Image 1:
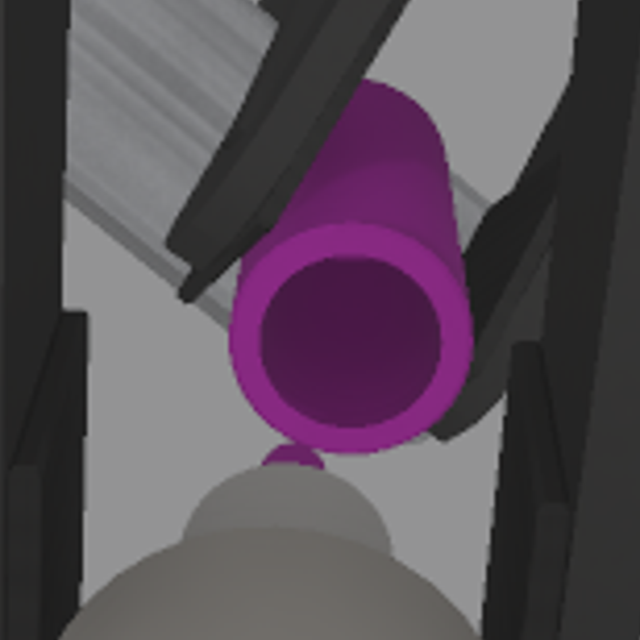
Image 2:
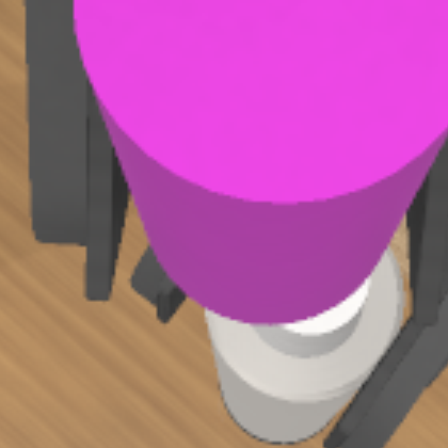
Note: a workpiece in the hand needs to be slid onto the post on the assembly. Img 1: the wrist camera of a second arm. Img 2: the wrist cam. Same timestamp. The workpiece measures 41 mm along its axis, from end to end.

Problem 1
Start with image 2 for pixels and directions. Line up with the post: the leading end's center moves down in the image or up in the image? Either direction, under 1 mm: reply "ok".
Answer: ok
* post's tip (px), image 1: (293, 473)
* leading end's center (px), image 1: (350, 342)
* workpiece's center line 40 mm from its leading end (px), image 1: (352, 175)
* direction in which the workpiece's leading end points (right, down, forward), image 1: [-0.04, 0.33, -0.94]
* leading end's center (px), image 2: (268, 194)
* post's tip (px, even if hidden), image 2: (315, 254)
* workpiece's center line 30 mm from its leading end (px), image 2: (277, 68)
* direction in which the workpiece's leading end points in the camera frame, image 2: [0.00, 0.36, 0.93]
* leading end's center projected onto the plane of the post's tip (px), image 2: (264, 259)
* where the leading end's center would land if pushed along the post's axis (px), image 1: (347, 525)
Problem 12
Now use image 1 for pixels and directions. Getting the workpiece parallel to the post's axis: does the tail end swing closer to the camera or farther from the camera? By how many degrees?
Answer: 0.0°
